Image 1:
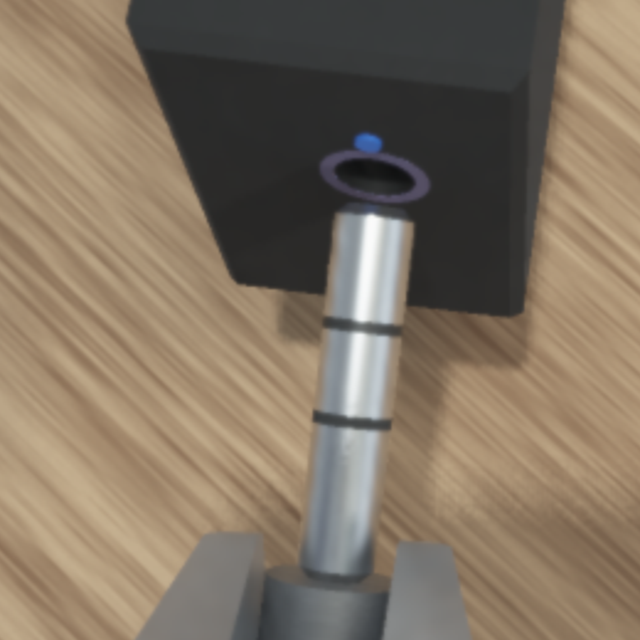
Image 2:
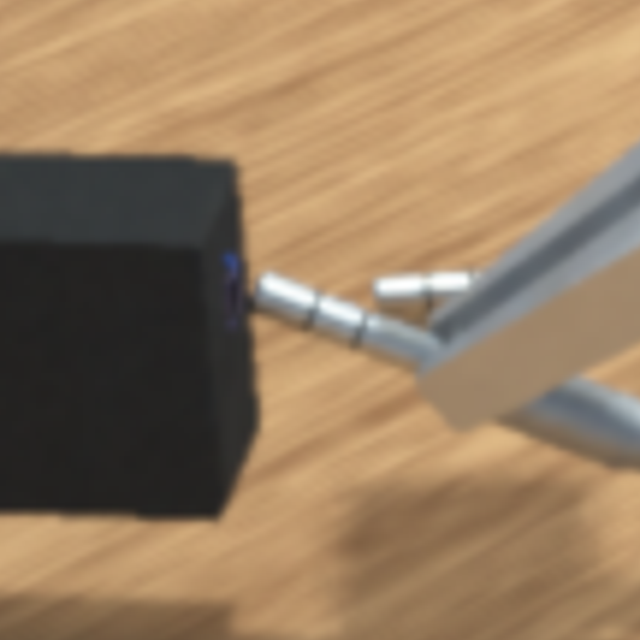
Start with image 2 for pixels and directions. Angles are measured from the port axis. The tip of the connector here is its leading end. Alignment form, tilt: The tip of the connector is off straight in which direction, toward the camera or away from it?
The tip is off straight by 10.4° toward the camera.
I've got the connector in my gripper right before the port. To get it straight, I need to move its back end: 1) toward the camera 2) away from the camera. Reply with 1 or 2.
1
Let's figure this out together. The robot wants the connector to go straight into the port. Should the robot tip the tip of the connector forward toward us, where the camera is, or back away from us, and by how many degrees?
Back away from us, 10.4 degrees.
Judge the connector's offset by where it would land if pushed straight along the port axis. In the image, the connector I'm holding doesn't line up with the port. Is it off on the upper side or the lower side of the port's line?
upper
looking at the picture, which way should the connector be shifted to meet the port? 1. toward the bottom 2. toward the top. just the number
1
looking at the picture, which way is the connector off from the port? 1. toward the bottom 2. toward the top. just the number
2
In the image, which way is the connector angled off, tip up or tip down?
Tip up
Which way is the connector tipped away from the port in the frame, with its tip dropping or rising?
rising
